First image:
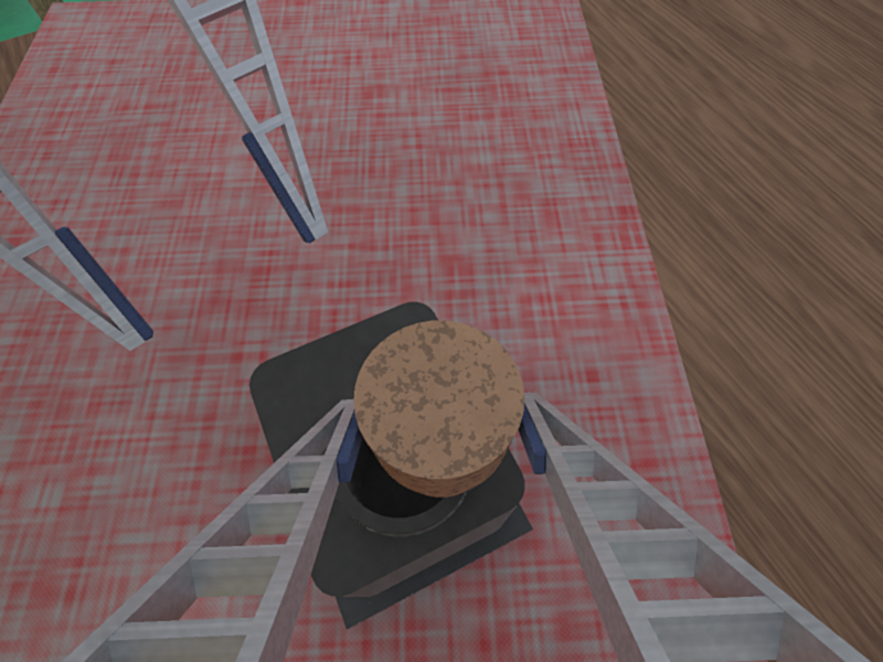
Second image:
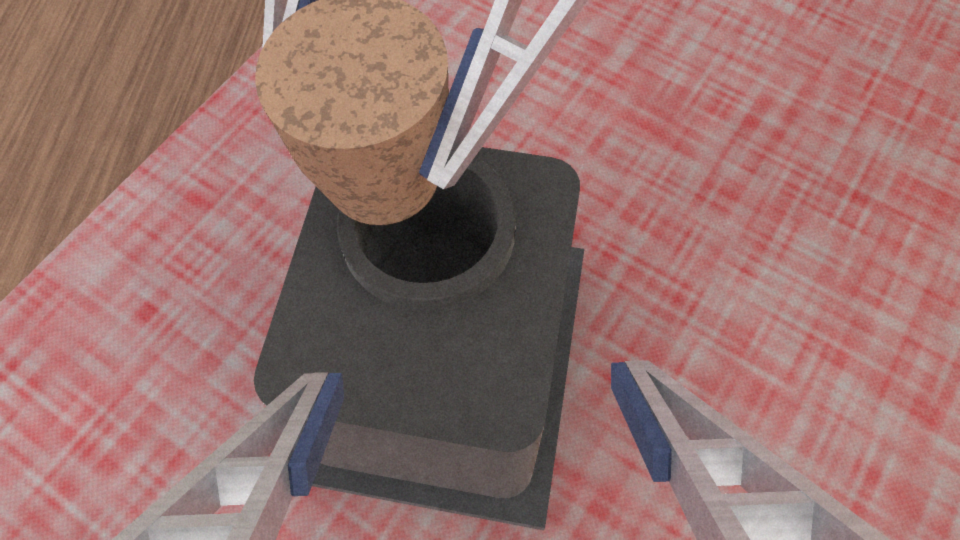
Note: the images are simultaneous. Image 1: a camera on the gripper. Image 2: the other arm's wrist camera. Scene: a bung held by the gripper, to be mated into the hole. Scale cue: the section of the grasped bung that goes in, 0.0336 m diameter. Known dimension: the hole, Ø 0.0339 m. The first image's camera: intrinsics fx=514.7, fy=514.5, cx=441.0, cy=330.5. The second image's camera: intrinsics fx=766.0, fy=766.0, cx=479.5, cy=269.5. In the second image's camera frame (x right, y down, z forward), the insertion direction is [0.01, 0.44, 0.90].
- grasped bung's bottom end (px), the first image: (441, 448)
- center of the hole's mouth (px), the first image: (400, 456)
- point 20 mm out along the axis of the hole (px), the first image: (394, 436)
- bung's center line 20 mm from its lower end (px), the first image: (440, 423)
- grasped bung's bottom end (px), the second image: (382, 174)
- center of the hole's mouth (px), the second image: (426, 217)
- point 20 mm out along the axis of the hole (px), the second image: (419, 170)
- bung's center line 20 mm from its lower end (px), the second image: (368, 124)
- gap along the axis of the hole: 8 mm
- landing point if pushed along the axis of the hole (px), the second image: (387, 192)
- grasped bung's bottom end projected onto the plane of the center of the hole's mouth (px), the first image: (441, 455)
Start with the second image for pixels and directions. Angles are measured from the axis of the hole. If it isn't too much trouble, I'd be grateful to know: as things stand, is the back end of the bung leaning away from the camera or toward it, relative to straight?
Toward
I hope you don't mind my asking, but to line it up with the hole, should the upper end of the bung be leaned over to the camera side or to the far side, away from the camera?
Far side
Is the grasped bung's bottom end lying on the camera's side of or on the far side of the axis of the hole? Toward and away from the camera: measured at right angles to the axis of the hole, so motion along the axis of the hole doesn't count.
far side
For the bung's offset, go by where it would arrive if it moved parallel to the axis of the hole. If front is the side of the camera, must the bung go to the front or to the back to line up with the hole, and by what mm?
To the front, 9 mm.
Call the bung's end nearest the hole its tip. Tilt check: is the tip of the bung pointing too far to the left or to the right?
right
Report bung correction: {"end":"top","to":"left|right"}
{"end":"top","to":"right"}
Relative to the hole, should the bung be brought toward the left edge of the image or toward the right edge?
It should be brought toward the right edge.
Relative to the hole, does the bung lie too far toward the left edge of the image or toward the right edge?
It lies too far toward the left edge.
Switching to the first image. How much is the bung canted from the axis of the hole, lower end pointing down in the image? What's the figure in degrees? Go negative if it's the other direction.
3
